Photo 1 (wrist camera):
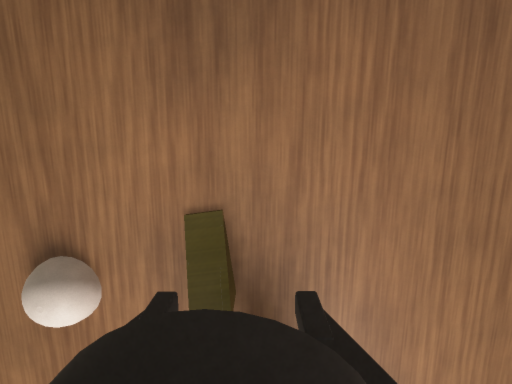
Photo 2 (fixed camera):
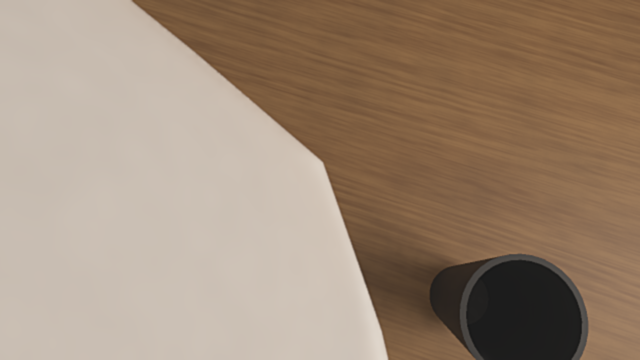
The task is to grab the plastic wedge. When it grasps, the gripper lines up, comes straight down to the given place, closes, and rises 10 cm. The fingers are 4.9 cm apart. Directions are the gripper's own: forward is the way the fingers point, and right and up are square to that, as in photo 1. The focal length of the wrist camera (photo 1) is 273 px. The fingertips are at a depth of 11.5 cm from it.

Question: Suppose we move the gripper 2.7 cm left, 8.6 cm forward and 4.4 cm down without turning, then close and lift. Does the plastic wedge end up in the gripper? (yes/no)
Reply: yes

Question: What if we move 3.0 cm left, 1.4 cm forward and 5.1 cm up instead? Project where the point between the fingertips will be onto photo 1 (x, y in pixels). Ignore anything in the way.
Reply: (168, 178)

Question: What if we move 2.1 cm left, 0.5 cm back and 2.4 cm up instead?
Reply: (179, 254)

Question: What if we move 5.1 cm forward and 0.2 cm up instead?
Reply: (243, 251)

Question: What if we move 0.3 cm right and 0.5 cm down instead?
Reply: (243, 312)

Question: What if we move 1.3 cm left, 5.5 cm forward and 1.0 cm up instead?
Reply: (221, 236)

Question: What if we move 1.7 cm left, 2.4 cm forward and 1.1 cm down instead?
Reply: (207, 295)

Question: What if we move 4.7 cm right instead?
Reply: (349, 302)

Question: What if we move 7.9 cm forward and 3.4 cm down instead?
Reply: (246, 281)
